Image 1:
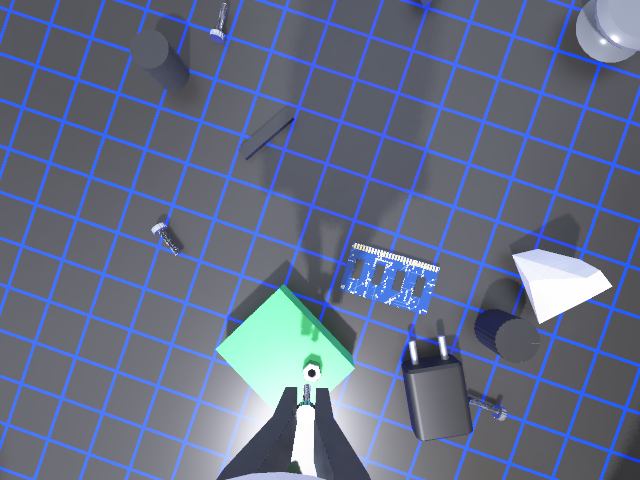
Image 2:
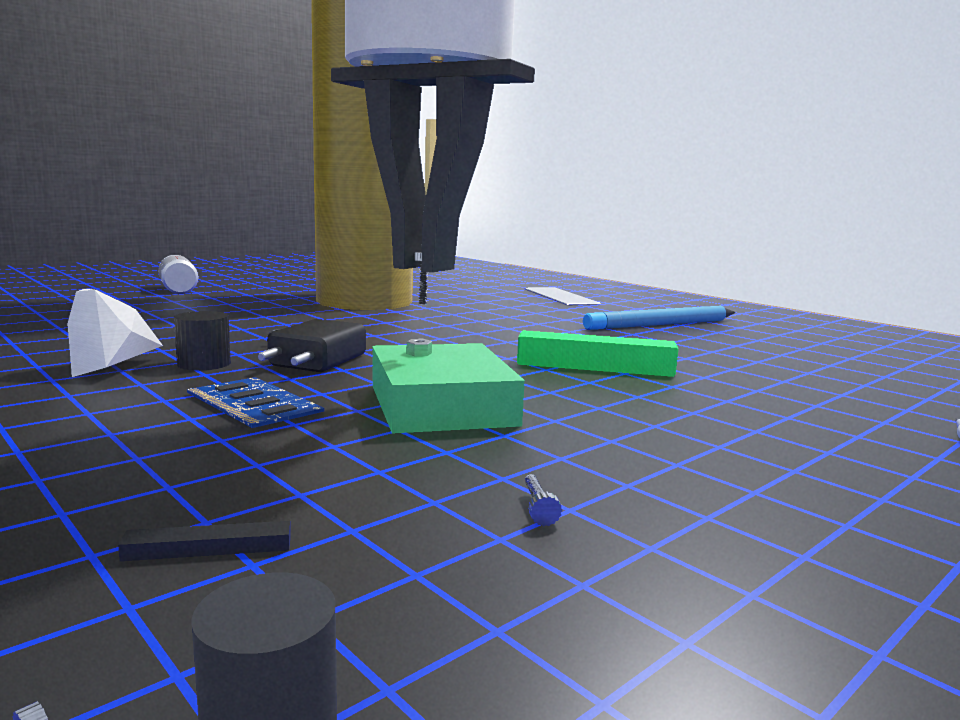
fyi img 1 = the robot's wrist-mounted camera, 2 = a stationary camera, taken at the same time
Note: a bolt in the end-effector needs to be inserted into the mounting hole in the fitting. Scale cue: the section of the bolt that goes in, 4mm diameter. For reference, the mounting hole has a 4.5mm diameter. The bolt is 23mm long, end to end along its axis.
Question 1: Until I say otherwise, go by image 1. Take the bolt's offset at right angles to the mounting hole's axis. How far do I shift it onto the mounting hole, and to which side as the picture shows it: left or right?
1.7 mm to the right

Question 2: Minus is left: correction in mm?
1.7 mm

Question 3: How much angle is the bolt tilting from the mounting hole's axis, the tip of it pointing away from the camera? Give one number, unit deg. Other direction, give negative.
-4

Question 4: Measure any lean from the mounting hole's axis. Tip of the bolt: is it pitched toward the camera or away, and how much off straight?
Toward, 4°

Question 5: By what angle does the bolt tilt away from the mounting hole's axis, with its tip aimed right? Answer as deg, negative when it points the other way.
-2
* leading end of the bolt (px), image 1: (307, 386)
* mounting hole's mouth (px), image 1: (311, 373)
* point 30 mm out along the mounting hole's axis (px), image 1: (309, 400)
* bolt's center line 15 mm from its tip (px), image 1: (306, 404)
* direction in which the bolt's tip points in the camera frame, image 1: [-0.01, -0.08, 1.00]
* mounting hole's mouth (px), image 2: (419, 341)
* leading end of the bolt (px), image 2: (422, 304)
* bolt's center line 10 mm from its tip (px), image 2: (423, 282)
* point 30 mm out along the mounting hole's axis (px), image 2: (420, 275)
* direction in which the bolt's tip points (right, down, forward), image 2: [-0.05, 0.98, 0.17]
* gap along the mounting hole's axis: 17.3 mm
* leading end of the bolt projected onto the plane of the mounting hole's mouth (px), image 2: (421, 341)
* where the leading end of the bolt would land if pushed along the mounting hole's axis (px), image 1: (309, 372)
